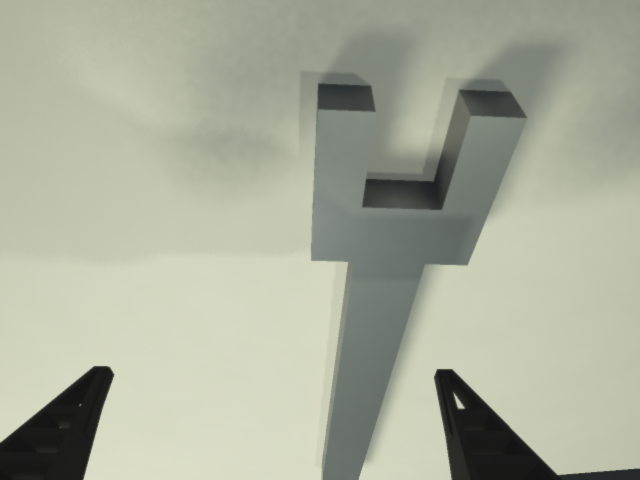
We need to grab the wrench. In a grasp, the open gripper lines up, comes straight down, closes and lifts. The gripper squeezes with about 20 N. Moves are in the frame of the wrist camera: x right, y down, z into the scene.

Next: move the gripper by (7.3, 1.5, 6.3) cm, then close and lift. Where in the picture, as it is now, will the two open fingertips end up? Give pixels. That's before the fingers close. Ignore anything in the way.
(371, 362) and (579, 363)

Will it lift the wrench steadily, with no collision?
No.
